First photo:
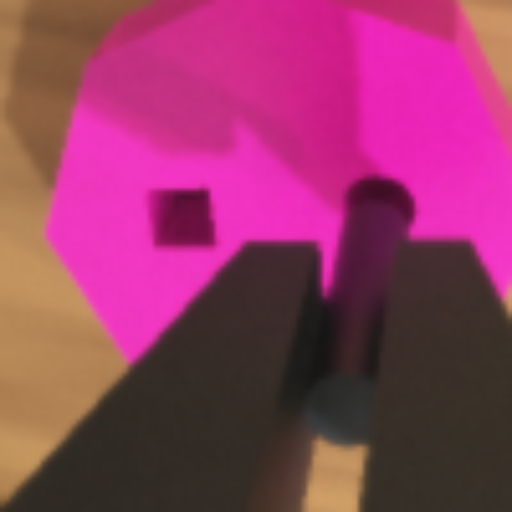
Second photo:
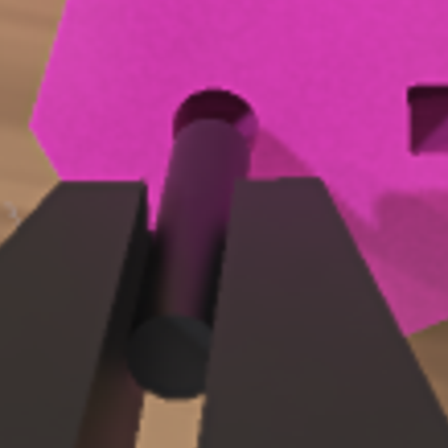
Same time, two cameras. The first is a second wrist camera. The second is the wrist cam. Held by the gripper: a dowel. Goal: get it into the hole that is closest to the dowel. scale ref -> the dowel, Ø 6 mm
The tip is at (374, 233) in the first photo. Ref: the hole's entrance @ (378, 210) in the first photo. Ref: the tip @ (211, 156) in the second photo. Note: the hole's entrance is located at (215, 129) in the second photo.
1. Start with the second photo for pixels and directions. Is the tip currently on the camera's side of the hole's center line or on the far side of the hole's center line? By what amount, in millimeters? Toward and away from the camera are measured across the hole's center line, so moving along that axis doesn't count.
0.0 mm
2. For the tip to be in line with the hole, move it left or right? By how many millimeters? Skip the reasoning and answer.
0.0 mm
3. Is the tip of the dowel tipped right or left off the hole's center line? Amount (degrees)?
0°
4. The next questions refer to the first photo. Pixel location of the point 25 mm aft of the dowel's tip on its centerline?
(352, 376)
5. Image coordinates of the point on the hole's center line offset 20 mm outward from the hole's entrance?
(361, 312)
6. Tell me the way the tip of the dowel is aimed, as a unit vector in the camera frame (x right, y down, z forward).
[0.01, -0.46, 0.89]
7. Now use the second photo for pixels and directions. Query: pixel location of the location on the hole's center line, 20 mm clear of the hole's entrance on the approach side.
(196, 245)
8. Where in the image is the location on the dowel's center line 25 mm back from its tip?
(182, 319)
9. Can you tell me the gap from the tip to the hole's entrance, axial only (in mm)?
5.1 mm
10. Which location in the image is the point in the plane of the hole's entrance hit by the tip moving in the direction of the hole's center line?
(215, 129)
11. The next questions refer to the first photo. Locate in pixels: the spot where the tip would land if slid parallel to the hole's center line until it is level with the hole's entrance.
(378, 210)
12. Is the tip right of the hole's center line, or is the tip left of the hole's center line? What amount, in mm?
0.0 mm
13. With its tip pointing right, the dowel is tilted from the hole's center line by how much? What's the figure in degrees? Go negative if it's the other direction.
0
